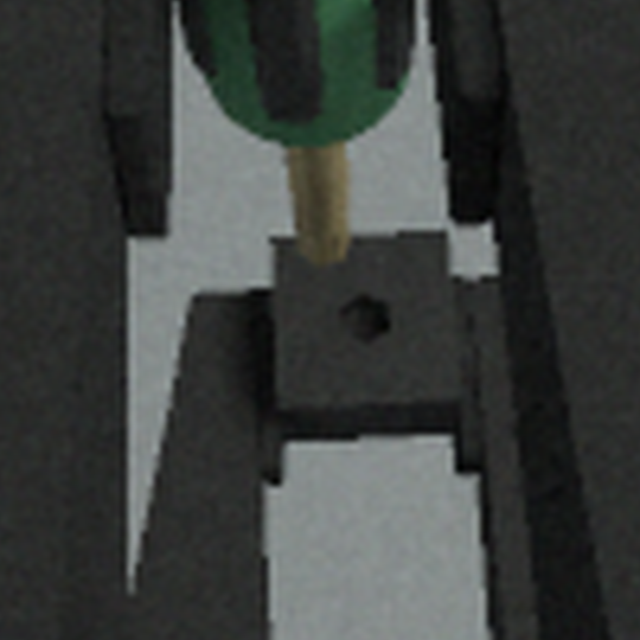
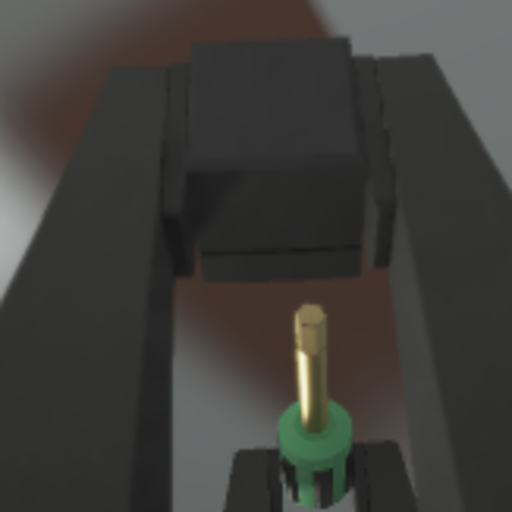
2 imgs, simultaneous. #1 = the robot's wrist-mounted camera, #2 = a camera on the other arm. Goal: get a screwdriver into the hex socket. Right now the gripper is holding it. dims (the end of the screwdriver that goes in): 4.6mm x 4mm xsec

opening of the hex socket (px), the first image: (364, 318)
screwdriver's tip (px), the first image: (324, 244)
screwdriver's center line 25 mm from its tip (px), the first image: (316, 162)
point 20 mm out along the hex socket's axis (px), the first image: (367, 271)
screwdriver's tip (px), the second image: (310, 315)
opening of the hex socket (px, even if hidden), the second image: (279, 218)
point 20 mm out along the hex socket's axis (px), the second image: (282, 294)
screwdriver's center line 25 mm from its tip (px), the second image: (313, 380)
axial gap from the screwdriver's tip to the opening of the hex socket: 28.2 mm
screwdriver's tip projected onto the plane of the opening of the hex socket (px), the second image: (309, 212)
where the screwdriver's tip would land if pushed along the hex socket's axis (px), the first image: (326, 313)
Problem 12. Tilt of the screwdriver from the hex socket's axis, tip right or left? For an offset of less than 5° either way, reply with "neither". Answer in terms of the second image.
neither
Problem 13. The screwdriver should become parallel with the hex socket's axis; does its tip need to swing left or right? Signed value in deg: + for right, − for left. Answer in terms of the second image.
1
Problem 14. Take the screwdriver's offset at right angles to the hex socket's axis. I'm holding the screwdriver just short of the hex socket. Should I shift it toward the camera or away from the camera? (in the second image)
I should shift it toward the camera.
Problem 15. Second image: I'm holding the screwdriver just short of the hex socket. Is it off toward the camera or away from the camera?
It's off away from the camera.
